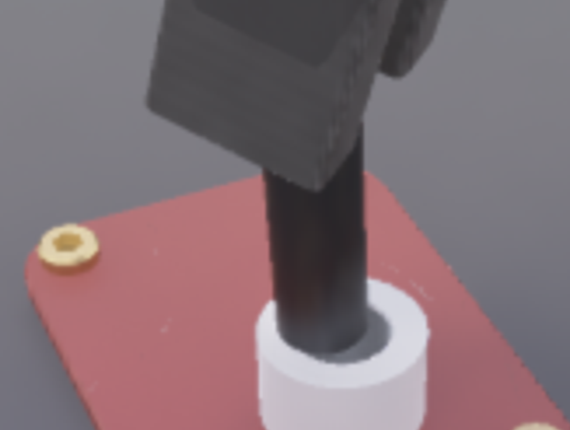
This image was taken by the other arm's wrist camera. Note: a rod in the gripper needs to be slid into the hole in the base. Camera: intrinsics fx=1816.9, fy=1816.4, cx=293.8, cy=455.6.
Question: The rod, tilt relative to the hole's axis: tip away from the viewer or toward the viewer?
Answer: Away

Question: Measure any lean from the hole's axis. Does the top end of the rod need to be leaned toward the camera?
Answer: No
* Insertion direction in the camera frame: [0.02, 0.71, 0.71]
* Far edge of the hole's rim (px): (341, 299)
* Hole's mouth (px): (342, 330)

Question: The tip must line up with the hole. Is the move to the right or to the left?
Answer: Right

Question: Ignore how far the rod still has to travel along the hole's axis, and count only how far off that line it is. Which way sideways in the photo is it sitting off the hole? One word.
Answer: left

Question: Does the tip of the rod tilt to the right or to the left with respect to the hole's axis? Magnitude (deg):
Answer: Right, 2°

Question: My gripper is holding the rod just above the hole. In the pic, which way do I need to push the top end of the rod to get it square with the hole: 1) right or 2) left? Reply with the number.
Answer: 1
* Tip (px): (322, 321)

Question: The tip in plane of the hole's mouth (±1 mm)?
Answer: Yes
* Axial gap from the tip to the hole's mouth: 0.5 mm
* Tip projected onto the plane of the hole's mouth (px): (322, 325)
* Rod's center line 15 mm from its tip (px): (315, 200)
